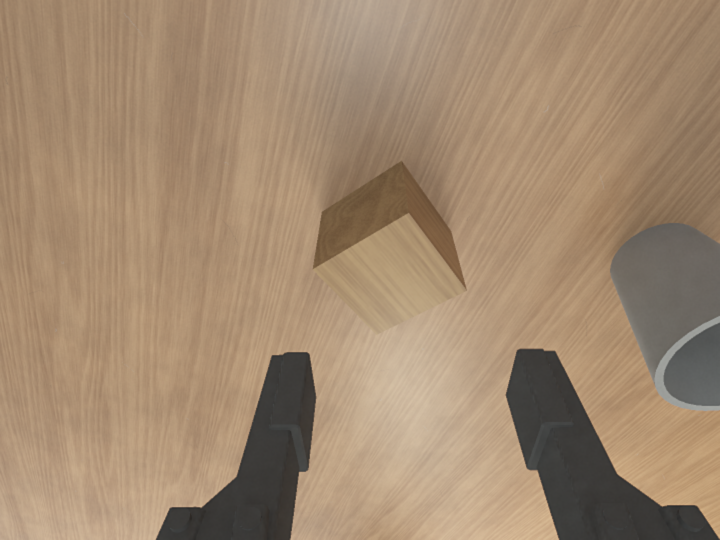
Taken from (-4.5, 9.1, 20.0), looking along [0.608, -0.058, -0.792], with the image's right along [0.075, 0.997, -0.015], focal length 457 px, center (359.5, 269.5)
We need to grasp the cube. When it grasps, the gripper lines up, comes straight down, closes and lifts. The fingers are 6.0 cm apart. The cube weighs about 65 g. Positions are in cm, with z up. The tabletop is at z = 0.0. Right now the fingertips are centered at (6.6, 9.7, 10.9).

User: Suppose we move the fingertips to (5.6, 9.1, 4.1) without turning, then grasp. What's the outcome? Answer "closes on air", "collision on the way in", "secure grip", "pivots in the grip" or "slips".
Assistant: slips

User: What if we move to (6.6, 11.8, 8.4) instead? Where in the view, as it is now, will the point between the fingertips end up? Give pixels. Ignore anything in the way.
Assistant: (468, 313)

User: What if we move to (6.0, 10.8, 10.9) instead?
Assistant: (449, 359)

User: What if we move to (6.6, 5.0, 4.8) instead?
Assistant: (286, 263)

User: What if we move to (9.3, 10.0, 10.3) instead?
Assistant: (420, 410)
